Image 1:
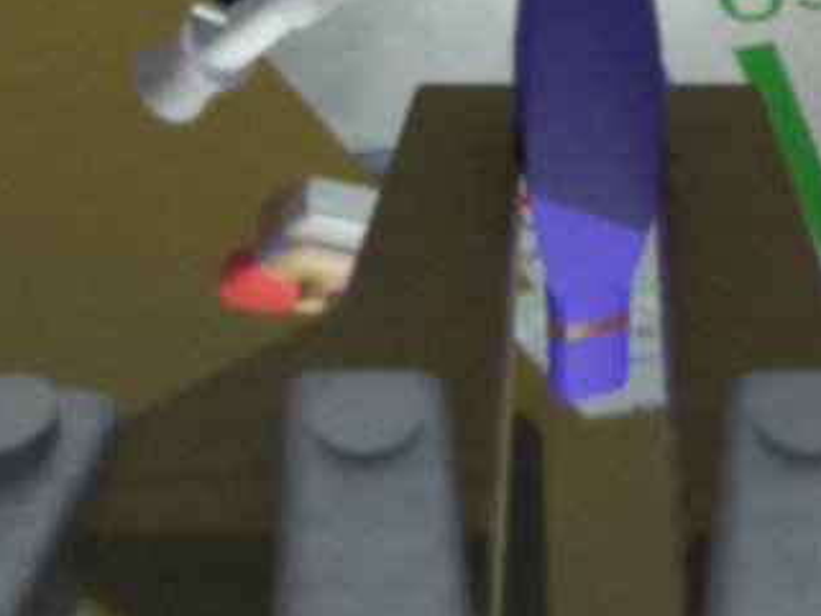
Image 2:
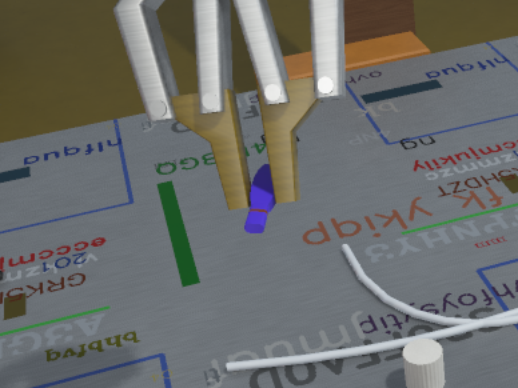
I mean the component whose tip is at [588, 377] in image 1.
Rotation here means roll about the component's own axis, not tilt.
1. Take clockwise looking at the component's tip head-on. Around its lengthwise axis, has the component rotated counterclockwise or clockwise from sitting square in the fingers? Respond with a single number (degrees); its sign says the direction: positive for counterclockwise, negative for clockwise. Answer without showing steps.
-12

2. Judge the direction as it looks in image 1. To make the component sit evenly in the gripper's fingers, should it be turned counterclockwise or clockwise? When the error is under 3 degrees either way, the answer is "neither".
Clockwise
